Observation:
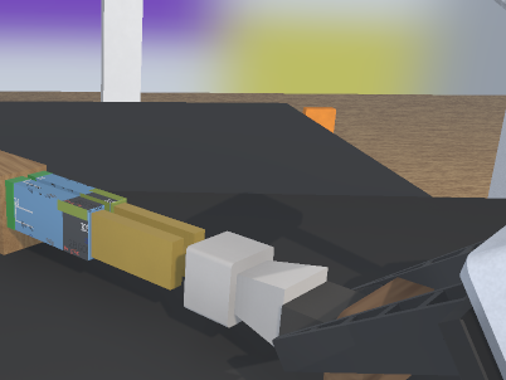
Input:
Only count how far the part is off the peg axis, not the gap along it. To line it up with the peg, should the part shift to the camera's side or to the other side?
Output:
the other side
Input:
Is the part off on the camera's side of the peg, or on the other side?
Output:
the camera's side
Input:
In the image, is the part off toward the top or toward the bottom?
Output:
Bottom
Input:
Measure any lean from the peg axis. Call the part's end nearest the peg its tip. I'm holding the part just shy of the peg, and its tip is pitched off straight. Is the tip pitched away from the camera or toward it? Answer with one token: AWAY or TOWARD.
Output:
AWAY
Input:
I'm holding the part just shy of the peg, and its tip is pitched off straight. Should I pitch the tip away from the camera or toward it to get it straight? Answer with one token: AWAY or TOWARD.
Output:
TOWARD
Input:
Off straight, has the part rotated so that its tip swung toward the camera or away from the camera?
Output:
Away from the camera
